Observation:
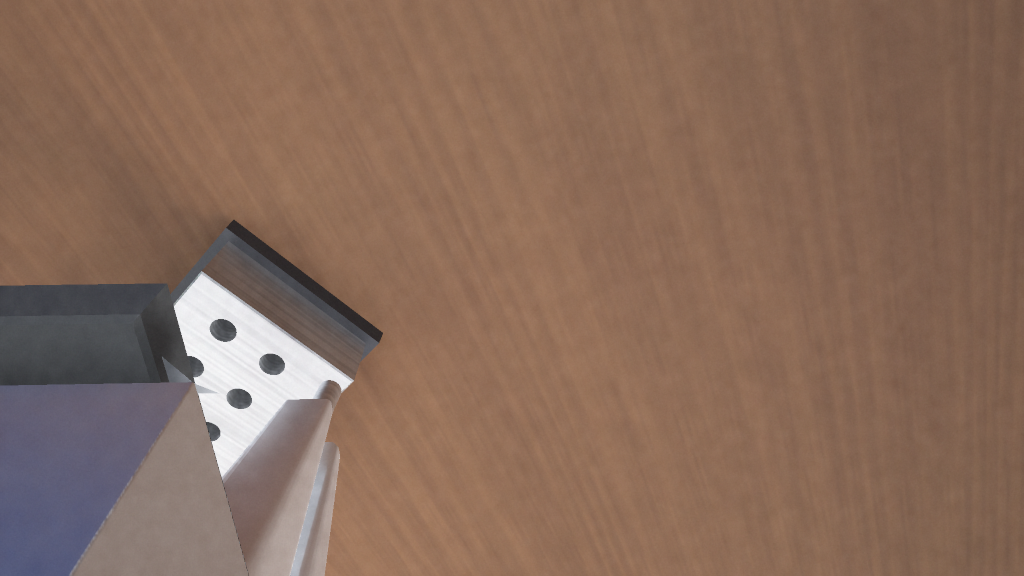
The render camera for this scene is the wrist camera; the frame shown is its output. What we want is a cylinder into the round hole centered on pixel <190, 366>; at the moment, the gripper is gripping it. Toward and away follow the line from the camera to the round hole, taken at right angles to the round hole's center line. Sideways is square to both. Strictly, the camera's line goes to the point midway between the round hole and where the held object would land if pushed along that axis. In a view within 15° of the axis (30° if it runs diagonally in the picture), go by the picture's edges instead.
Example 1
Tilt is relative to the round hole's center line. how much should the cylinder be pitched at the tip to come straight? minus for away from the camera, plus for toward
+7°
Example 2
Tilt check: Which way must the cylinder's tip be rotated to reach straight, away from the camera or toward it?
The tip must be rotated 7° toward the camera.
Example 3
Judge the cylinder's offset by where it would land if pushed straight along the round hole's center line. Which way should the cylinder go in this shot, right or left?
It should go left.
